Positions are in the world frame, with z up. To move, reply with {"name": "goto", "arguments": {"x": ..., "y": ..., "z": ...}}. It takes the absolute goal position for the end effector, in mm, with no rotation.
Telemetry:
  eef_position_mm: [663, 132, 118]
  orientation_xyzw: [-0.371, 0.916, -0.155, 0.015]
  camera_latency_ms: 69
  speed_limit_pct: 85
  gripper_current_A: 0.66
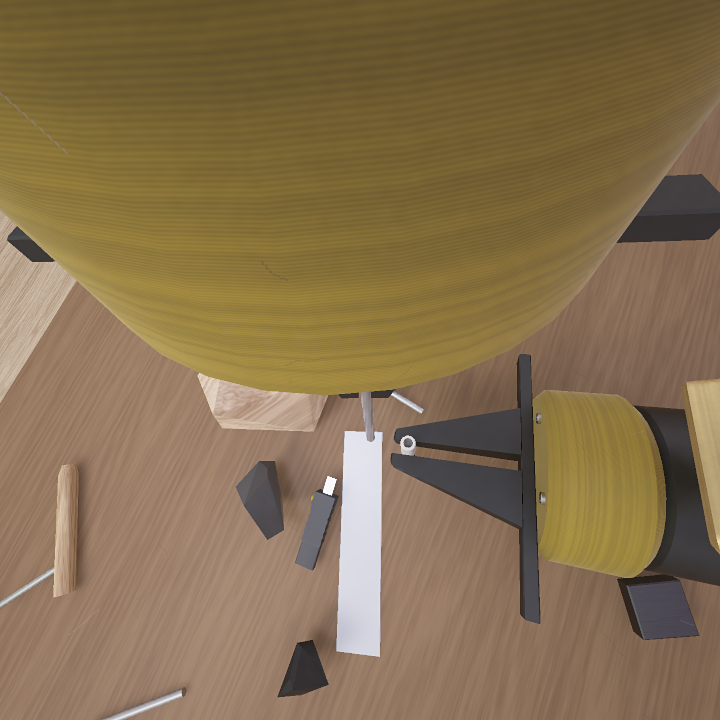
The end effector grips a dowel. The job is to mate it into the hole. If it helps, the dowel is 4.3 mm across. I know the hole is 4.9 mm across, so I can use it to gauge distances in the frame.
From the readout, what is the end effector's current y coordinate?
132 mm
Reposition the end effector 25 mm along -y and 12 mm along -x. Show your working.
Now at [663, 132, 118]
Move by [-12, -25, 0]
x: 663 - 12 = 651
y: 132 - 25 = 107
z: 118 + 0 = 118
=> {"name": "goto", "arguments": {"x": 651, "y": 107, "z": 118}}
